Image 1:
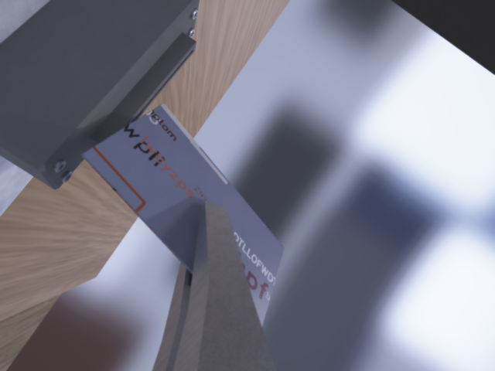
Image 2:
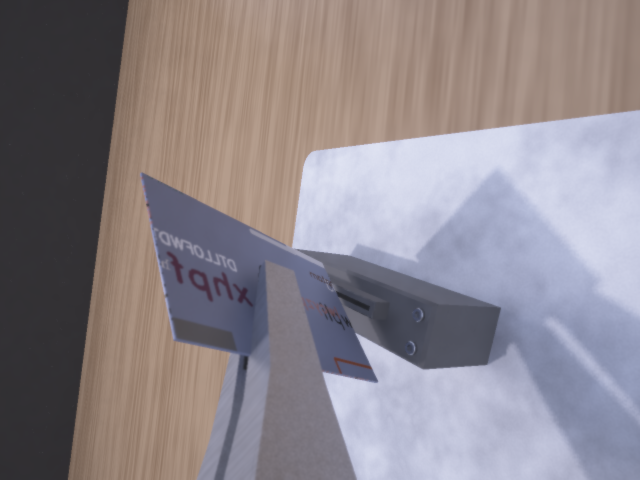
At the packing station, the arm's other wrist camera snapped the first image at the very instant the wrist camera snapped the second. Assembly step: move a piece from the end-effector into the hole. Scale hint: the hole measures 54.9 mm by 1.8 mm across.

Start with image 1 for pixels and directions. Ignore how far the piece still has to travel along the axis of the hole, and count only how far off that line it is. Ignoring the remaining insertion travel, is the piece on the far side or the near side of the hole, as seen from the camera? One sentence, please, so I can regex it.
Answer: It is on the near side.

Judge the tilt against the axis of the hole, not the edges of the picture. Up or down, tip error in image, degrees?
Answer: Up 17°

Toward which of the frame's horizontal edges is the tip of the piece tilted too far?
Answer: Toward the top edge

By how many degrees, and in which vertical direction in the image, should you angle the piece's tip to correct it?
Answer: 17° down

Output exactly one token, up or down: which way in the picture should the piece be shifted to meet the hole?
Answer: up

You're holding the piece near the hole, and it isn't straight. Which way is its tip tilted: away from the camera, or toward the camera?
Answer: toward

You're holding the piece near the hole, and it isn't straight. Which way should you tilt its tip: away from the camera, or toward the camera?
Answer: away

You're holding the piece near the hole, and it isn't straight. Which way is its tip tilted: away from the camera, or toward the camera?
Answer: toward
